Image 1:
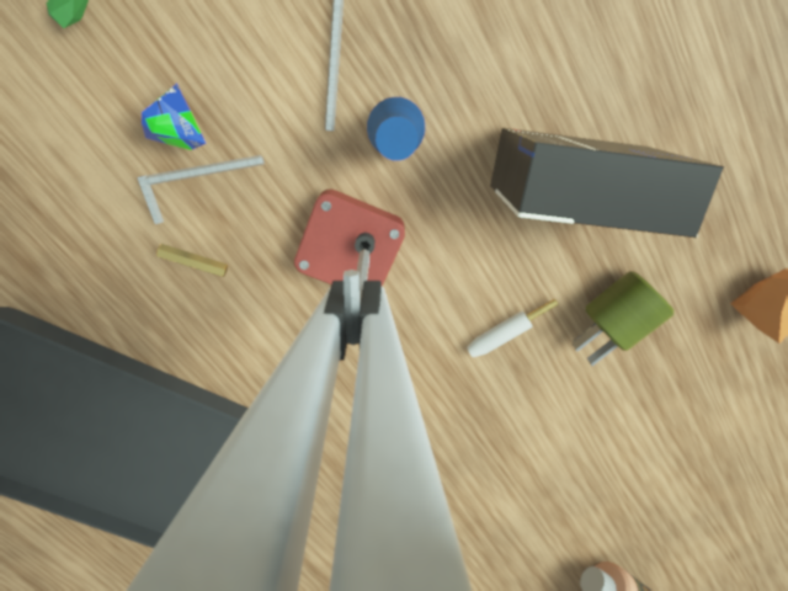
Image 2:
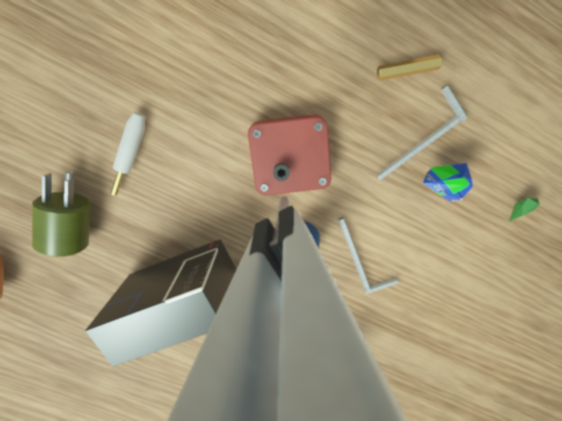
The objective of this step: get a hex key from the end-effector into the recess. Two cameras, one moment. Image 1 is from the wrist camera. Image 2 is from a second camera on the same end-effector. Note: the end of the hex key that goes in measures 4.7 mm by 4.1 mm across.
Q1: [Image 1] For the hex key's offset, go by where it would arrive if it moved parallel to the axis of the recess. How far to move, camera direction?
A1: 6.3 mm away from the camera.
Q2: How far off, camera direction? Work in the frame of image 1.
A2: 6.3 mm too close to the camera.
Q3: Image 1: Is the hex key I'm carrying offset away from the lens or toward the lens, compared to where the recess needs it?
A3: It's offset toward the lens.
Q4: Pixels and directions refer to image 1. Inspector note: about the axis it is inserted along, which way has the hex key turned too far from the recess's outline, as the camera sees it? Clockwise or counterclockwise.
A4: counterclockwise
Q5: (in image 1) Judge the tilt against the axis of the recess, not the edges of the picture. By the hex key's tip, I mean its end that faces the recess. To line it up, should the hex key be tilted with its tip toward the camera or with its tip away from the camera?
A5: Tilt it 5° with its tip away from the camera.
